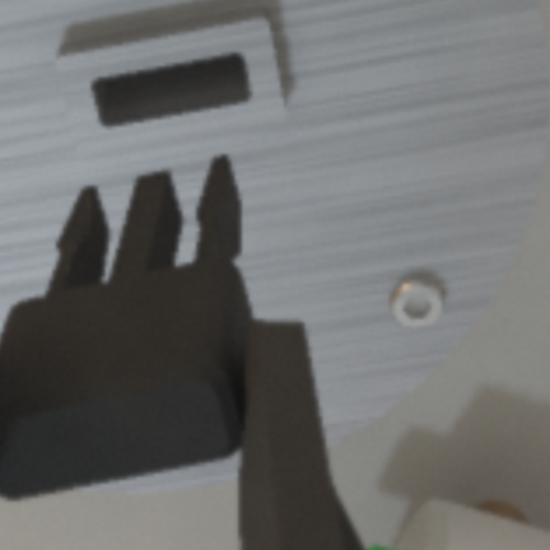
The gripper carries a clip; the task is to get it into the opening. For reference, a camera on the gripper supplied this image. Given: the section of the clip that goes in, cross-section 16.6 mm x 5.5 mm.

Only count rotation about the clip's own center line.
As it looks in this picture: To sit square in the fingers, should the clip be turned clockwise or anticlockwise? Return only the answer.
Clockwise

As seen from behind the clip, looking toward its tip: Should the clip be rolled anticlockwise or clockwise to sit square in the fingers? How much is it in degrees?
18° clockwise

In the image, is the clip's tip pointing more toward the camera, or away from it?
Away

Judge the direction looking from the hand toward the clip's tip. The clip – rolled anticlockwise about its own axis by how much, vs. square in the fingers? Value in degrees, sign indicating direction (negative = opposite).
18
